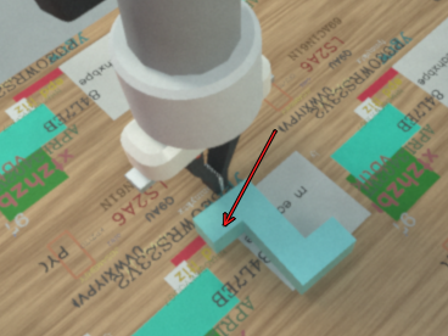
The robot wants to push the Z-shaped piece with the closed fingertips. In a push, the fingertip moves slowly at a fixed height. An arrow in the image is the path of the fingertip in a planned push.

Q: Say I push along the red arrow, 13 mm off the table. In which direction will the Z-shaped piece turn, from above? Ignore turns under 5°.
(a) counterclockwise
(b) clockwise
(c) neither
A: a
